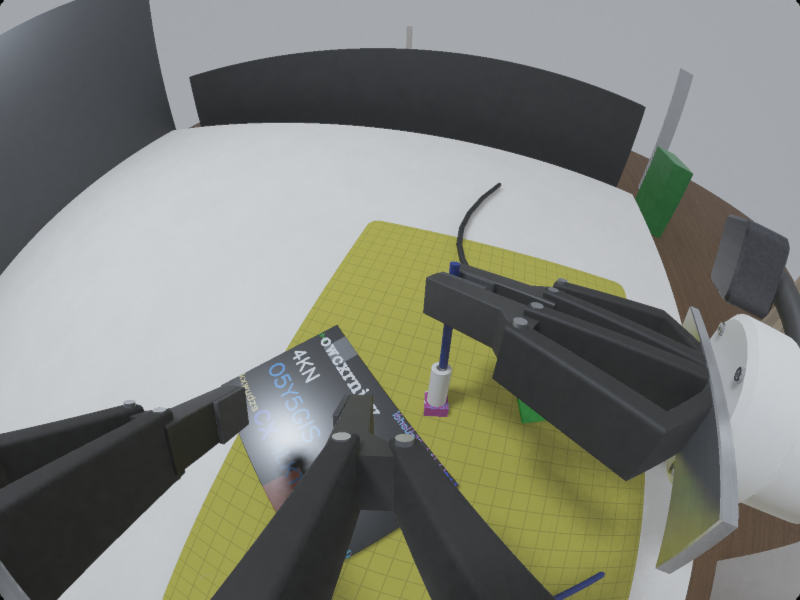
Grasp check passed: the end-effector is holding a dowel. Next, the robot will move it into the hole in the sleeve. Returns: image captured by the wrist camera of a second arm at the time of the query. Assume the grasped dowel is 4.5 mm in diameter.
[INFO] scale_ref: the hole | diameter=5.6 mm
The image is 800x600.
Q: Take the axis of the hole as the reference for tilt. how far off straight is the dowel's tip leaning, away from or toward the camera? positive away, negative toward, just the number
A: +2°

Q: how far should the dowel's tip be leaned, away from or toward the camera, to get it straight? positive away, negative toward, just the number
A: -2°
